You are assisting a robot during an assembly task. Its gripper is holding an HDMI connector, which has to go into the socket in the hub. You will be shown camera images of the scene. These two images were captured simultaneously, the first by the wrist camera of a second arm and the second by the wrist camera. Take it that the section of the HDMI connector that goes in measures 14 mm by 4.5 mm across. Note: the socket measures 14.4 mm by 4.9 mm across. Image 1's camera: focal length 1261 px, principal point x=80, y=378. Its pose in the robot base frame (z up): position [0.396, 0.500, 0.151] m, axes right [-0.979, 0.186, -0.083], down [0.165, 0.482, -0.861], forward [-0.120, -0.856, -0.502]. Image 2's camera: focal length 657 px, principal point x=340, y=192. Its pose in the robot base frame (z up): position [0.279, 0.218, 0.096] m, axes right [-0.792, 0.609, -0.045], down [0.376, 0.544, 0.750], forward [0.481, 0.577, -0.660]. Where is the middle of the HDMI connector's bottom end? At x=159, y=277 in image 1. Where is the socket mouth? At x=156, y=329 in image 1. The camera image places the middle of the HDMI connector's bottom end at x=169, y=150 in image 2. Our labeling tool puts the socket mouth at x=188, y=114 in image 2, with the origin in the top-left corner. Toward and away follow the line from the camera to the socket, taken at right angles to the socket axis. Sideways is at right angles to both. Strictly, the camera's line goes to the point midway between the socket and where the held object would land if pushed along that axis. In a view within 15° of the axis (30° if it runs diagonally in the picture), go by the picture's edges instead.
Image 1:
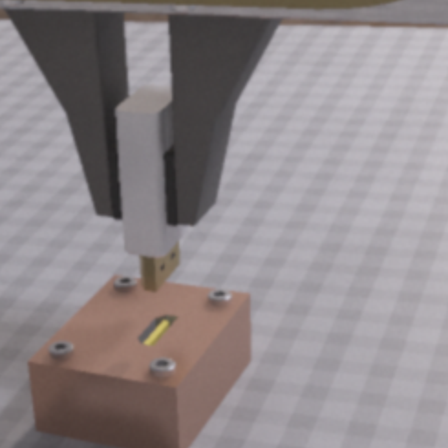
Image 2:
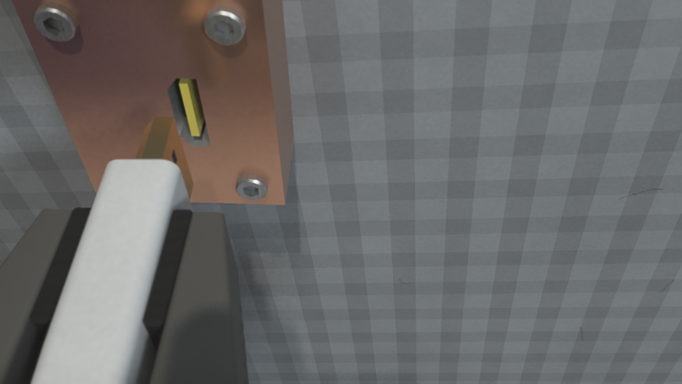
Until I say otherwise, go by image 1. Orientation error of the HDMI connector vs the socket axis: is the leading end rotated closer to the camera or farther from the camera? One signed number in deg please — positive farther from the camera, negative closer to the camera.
+1

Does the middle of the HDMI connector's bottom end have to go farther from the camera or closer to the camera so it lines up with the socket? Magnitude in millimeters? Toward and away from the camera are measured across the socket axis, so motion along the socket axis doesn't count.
2.8 mm closer

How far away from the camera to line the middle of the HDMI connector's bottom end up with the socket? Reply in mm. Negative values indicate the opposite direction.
-2.8

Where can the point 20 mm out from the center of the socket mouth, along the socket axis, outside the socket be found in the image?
x=151, y=247

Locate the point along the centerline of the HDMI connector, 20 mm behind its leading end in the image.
x=155, y=193

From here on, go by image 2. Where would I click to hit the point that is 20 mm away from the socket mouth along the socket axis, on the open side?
x=160, y=209

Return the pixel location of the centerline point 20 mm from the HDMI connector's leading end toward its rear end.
x=137, y=265

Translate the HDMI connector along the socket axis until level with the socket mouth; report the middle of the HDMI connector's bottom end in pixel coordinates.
x=185, y=99

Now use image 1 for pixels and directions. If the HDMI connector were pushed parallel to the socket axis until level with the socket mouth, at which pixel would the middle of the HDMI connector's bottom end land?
x=161, y=323
